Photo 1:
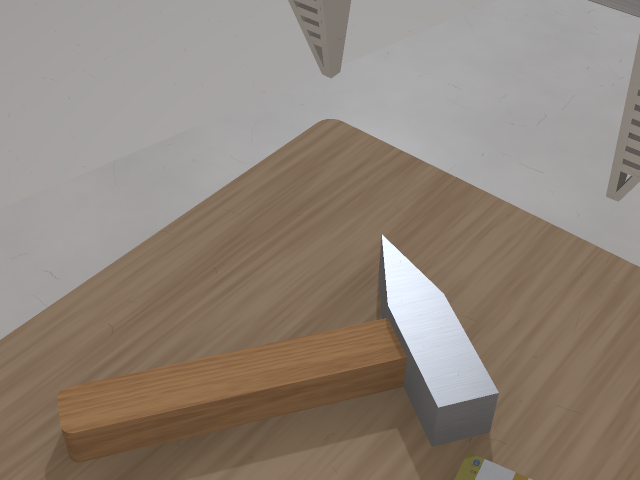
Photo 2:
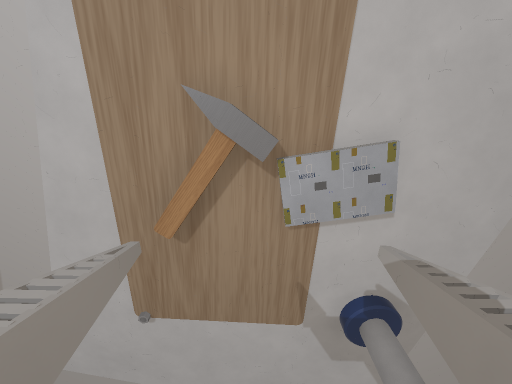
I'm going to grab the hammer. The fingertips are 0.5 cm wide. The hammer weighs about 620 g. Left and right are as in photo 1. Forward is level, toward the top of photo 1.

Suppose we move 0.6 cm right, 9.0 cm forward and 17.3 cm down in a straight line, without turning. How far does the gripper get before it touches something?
All the way
